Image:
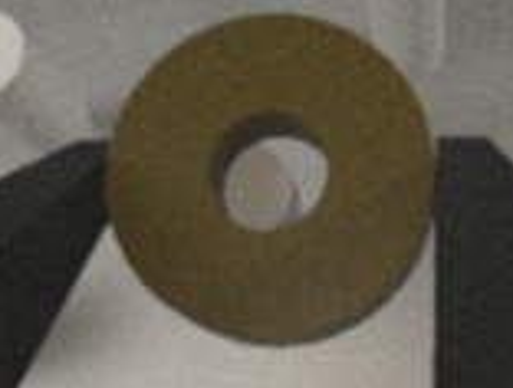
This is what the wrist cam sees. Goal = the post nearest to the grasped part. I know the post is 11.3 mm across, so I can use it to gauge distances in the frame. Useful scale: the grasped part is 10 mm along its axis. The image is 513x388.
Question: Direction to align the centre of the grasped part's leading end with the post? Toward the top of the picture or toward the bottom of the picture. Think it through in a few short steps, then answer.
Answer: Leading end at [279, 191], post at [244, 190]
Gap along the axis ≈ 3.6 mm
Pushed straight on, it lands at [283, 199]
Its miss has a component of 8.6 px toward the bottom of the picture
Scale that way ≈ 8.42 px/mm
Offset = 8.6 / 8.42 = 1.0 mm
Answer: up
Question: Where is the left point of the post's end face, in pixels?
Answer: [197, 190]
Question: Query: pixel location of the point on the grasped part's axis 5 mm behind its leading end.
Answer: [273, 181]
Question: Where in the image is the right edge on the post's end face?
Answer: [291, 190]
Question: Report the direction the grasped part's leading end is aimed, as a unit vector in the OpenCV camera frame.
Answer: [-0.01, 0.24, 0.97]
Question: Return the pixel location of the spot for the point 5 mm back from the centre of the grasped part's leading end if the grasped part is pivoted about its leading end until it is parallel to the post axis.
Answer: [273, 181]
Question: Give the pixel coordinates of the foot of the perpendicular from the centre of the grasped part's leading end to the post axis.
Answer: [239, 182]
